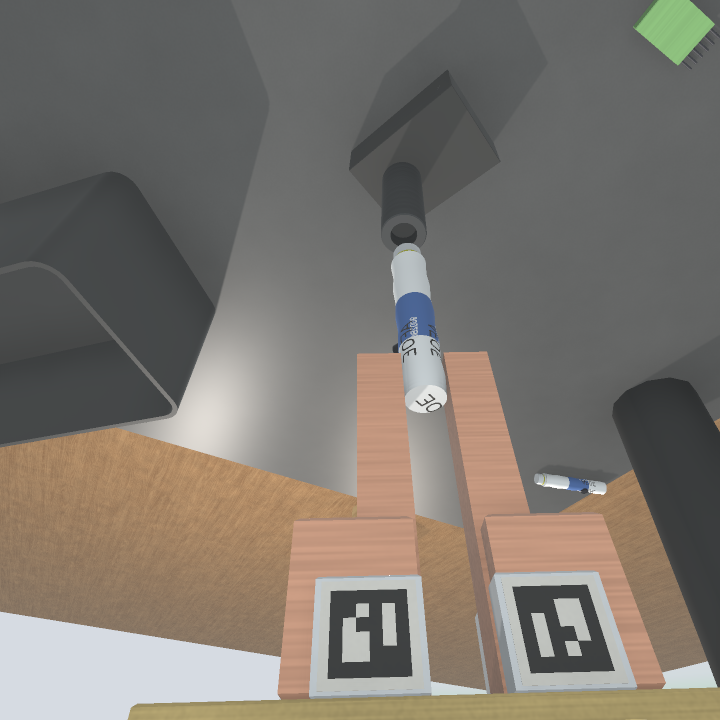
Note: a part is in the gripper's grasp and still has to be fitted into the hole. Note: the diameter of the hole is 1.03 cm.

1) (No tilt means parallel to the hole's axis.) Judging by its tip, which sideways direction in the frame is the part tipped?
Left
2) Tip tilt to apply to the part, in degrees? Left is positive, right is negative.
-3°
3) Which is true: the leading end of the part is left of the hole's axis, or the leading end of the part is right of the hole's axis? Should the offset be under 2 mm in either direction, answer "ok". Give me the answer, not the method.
ok
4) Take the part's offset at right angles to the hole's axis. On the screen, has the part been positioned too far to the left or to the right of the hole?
It has been positioned too far to the right.
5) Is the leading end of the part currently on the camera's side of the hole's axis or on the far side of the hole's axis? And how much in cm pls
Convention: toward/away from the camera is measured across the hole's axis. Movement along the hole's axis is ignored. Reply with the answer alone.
camera's side, 1.0 cm
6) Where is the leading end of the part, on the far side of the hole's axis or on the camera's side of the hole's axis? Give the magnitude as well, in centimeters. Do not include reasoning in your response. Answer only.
camera's side, 1.0 cm
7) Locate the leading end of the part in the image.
(407, 254)
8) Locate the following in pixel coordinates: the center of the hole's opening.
(403, 235)
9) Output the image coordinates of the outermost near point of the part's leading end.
(406, 242)
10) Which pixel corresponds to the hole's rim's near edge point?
(403, 222)
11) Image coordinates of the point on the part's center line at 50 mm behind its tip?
(420, 361)
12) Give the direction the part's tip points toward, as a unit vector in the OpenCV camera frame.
[-0.02, -0.72, 0.70]
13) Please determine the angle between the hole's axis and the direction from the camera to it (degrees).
31 degrees
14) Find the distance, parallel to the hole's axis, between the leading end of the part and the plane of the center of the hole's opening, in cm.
2.9 cm
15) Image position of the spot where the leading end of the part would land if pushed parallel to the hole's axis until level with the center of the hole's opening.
(405, 211)
